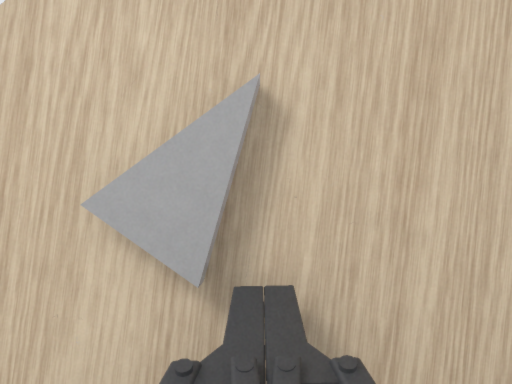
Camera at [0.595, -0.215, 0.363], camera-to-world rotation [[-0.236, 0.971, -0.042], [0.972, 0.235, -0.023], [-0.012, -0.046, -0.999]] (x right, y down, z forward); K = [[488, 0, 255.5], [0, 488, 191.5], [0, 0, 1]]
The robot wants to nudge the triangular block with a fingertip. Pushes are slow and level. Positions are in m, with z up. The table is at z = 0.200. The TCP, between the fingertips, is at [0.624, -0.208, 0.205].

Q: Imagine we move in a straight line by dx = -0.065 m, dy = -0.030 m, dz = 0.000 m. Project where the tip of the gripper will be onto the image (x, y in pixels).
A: [221, 91]

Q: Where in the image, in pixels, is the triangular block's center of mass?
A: [182, 189]

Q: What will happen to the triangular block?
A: It slides, and turns counterclockwise by about 20° (seen from above).
